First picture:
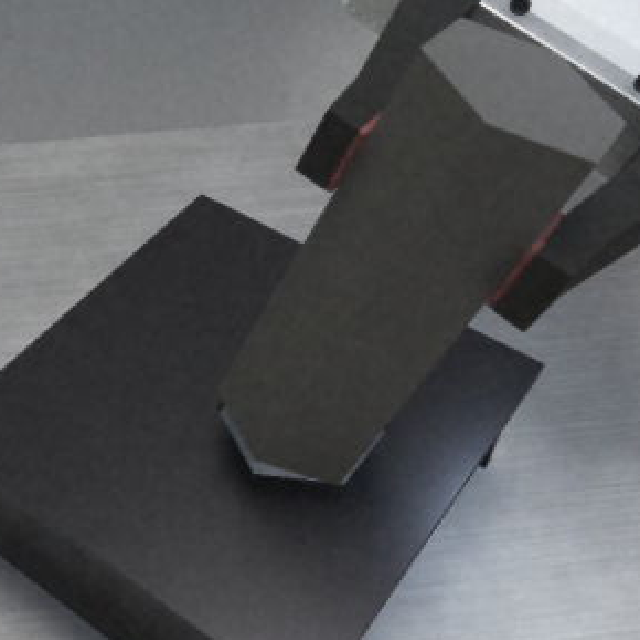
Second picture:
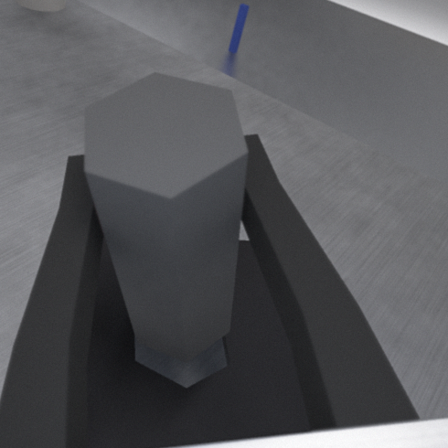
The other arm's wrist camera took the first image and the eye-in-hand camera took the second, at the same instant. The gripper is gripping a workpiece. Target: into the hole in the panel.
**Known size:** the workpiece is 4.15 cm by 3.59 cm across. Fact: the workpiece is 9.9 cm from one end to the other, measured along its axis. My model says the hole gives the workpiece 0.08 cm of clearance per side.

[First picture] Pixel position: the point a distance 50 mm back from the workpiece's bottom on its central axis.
(394, 272)

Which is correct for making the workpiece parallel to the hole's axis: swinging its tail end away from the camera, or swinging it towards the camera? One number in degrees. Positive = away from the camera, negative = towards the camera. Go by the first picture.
-5.4

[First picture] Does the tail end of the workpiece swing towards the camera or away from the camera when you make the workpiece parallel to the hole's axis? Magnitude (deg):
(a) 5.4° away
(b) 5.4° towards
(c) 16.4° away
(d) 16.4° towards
b

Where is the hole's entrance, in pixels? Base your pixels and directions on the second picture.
(181, 338)

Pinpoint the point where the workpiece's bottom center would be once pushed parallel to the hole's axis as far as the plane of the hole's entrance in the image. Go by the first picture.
(293, 435)

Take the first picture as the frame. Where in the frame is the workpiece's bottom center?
(296, 413)

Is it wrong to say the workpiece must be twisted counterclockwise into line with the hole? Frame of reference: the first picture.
Yes

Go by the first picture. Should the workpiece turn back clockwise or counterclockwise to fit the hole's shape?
clockwise

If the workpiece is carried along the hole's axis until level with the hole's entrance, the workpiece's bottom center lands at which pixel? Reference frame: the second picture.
(176, 325)

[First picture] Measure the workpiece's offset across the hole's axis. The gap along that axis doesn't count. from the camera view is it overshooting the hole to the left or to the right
to the left

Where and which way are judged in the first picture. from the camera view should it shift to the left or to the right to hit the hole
to the right

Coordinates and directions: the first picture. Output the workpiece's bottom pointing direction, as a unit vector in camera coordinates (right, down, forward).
[-0.31, 0.67, 0.67]

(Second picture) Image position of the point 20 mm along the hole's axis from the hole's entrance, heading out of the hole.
(191, 307)

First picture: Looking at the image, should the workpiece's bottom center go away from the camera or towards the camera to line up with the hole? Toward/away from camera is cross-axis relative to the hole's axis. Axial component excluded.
Away

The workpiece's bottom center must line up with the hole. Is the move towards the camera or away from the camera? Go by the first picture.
Away

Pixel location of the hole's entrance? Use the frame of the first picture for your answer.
(302, 416)

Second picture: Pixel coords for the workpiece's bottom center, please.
(180, 312)

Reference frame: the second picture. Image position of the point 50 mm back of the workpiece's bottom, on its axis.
(173, 244)

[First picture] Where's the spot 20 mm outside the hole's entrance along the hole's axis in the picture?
(310, 365)

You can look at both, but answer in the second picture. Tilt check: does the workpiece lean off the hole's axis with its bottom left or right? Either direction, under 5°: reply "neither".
Right

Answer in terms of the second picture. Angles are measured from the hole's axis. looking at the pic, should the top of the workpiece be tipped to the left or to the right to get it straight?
right
